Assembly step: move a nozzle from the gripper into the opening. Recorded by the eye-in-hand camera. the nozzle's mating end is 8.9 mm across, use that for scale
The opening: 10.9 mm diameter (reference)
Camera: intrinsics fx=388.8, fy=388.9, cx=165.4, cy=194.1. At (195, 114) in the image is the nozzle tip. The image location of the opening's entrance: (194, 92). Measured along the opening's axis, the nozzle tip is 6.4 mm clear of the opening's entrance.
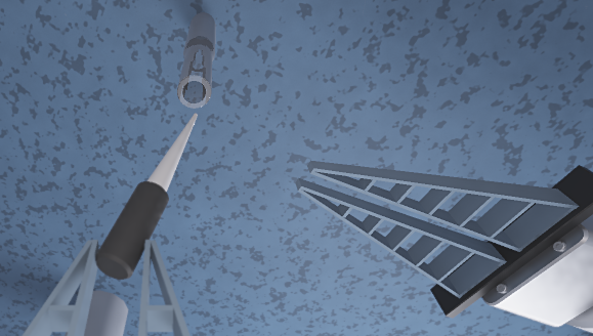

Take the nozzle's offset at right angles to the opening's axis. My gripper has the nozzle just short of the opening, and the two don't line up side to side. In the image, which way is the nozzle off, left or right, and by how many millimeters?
Right, 2.0 mm

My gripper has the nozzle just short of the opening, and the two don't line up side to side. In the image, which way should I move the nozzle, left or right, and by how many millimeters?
Left, 2.0 mm

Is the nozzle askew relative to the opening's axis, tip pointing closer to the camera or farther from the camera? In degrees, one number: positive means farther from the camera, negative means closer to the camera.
-12

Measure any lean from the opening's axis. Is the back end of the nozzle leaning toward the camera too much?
No

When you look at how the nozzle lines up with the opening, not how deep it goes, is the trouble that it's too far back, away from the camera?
Yes

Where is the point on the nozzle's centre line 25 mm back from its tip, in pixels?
(177, 147)

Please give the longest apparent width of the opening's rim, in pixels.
23

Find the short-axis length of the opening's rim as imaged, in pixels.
23

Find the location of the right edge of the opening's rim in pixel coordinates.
(205, 93)

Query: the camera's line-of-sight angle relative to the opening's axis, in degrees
20

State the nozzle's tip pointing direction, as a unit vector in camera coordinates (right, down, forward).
[0.35, -0.68, 0.64]

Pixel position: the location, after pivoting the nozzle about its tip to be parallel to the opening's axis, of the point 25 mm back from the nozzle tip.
(193, 139)
